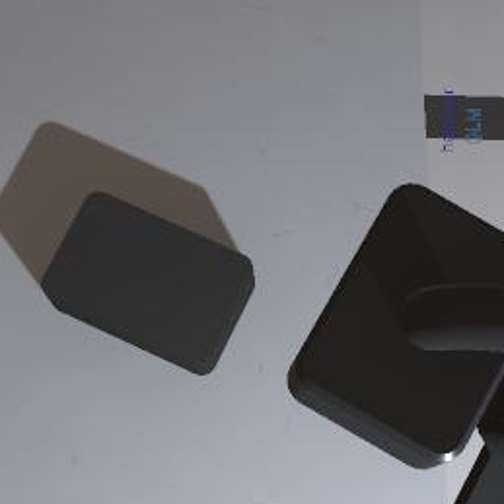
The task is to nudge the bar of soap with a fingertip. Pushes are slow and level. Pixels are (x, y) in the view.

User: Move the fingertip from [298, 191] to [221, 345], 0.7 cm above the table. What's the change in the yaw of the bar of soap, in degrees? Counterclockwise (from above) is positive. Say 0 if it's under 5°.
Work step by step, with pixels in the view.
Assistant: In the view, it goes mostly down.
The center of mass is at [150, 283]. Projected to the push's height, it's at [152, 287].
The push's line passes right of the center of mass.
Pushing down, right of the center of mass, turns it clockwise.
Answer: -38
